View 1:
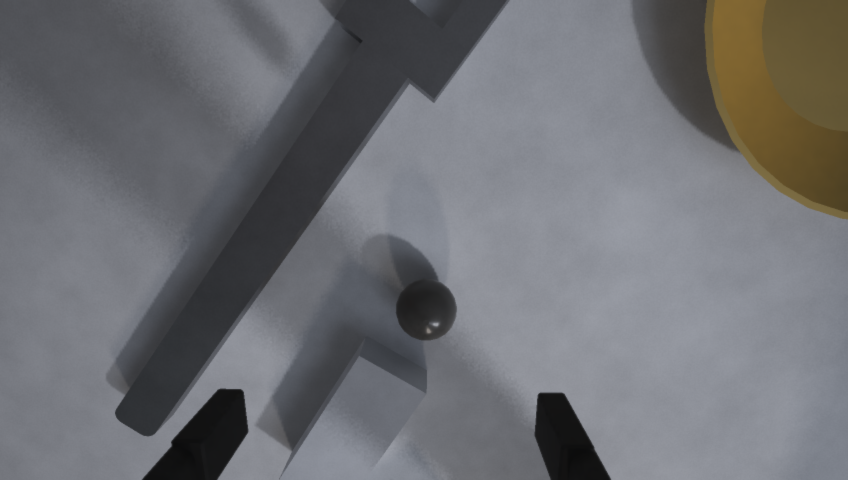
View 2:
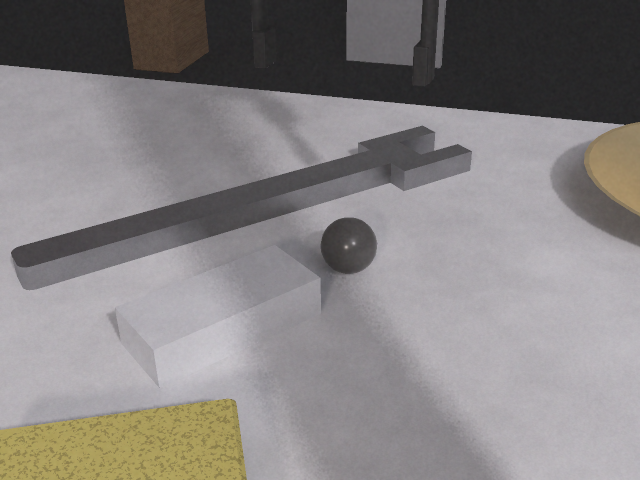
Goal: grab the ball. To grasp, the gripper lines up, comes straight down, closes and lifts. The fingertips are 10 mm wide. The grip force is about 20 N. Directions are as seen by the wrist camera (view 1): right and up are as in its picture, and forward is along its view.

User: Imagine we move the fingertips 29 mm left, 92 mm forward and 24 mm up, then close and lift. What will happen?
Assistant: A finger hits the ball on the way in.
